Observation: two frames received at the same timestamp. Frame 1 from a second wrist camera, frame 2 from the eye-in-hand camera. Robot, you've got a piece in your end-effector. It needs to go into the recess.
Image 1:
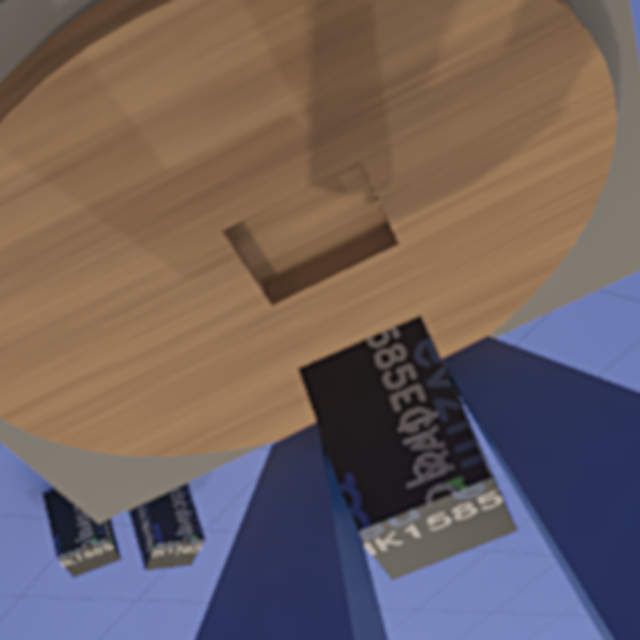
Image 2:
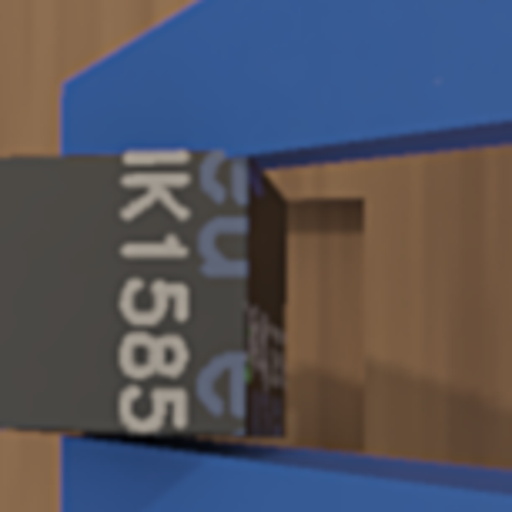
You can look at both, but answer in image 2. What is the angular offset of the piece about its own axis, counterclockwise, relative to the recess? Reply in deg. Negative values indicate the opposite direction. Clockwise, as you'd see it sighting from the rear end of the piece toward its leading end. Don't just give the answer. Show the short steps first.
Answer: Across its leading end, its midline runs from (164, 435) to (167, 203)
Matched to the recess, that would run from (164, 435) to (167, 203)
So it's rolled about 0°
Answer: 0

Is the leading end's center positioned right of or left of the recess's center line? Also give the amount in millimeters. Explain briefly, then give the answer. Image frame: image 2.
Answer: Leading end at (166, 318), recess at (233, 324)
Gap along the axis ≈ 23.7 mm
Pushed straight in, it lands at (210, 326)
Its miss has a component of 23.5 px left
Scale that way ≈ 11.84 px/mm
Offset = 23.5 / 11.84 = 2.0 mm
Answer: left, 2.0 mm

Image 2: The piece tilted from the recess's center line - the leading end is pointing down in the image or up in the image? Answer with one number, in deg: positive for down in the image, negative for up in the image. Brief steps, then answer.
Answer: Leading end at (166, 318)
20 mm back along its center line: (117, 297)
If it were straight, that would be at (116, 310)
The difference has a component of 12.9 px up in the image
At about 15.36 px/mm, that's 12.9 / 15.36 = 0.8 mm
Its rear end leans asin(0.8 / 20) = 2° that way, so its leading end points down in the image
Answer: +2

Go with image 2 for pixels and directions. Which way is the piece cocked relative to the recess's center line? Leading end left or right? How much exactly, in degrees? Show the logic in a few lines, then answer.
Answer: Leading end at (166, 318)
20 mm back along its center line: (117, 297)
If it were straight, that would be at (116, 310)
The difference has a component of 0.5 px right
At about 15.4 px/mm, that's 0.5 / 15.4 = 0.0 mm
Its rear end leans asin(0.0 / 20) = 0° that way
Answer: 0°
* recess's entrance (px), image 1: (313, 237)
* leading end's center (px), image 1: (376, 371)
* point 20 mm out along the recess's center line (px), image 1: (361, 343)
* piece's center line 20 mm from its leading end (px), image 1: (426, 499)
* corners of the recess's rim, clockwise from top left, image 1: (221, 230), (360, 161), (399, 244), (271, 306)
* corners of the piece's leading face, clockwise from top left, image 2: (52, 205), (287, 200), (286, 438), (48, 433)
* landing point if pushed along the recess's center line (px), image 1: (318, 244)
